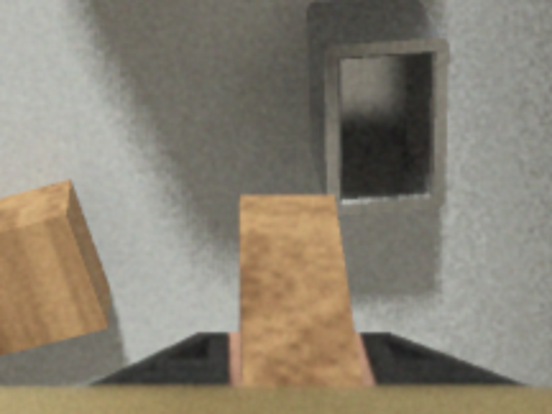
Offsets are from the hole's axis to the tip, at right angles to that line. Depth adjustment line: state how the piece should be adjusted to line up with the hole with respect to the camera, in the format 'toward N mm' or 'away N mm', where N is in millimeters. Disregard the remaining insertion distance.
toward 7.2 mm
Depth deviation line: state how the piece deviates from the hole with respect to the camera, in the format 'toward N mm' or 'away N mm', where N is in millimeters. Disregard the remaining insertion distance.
away 7.2 mm
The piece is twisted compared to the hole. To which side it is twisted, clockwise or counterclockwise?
Clockwise
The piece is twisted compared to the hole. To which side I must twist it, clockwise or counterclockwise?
Counterclockwise
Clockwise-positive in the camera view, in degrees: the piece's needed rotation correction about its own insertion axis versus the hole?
-3°
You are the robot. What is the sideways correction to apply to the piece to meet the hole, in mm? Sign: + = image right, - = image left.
+19.3 mm
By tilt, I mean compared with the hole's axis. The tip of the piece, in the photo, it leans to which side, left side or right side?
right
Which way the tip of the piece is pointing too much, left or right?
It points too much to the right.
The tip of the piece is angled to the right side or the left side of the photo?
It is angled to the right side.
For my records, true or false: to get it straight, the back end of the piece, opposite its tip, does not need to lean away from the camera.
True
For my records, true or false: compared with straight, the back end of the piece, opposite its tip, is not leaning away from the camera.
False
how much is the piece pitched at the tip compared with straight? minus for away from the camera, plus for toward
+3°
